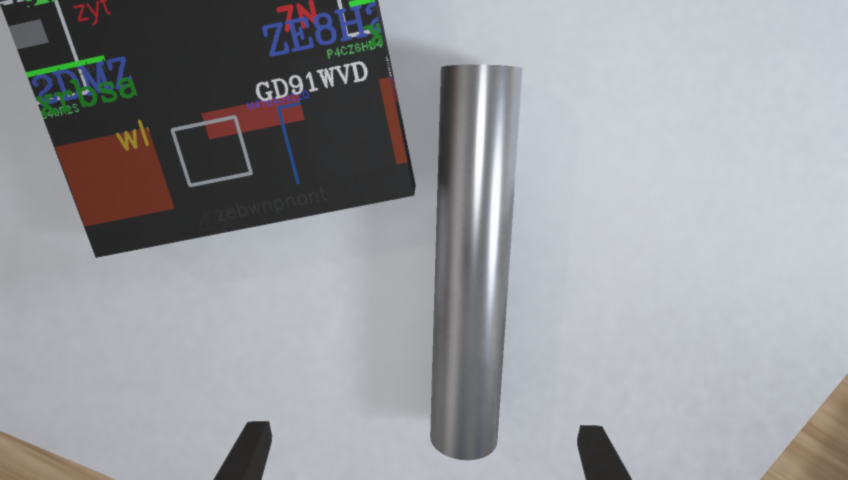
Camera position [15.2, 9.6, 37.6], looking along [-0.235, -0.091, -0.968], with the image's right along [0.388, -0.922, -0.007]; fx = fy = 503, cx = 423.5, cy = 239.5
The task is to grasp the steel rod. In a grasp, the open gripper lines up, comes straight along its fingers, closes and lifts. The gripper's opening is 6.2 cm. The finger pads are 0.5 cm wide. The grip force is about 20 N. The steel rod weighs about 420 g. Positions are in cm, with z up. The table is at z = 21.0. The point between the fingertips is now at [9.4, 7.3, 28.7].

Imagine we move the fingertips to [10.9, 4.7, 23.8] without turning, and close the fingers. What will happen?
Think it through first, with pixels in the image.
Open fingertips: [421, 315] and [632, 318]
Their height above the table: 2.8 cm
Way in: clear.
Between the pads: nothing. They close 0.4 cm short of it.
Answer: The fingers miss it, and close on air.
